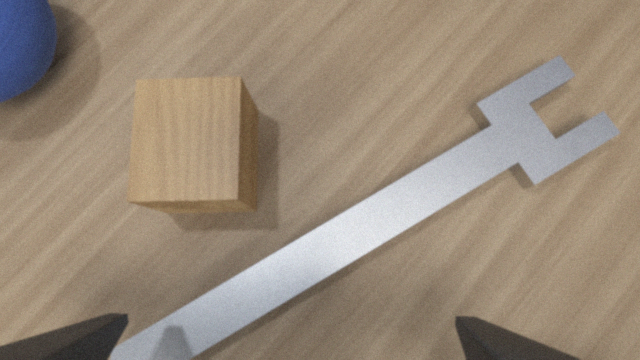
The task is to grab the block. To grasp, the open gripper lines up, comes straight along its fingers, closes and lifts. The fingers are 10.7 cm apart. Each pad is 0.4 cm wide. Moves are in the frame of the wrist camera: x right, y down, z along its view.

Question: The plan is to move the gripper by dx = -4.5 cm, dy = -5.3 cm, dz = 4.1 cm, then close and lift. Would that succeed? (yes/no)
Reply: yes

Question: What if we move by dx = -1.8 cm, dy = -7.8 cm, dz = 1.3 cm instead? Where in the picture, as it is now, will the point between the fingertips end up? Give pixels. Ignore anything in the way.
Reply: (240, 88)

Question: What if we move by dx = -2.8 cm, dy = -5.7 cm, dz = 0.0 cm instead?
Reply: (203, 144)

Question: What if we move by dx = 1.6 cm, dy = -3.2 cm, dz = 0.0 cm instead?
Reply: (338, 222)

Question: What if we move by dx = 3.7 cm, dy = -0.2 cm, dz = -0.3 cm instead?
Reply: (403, 317)
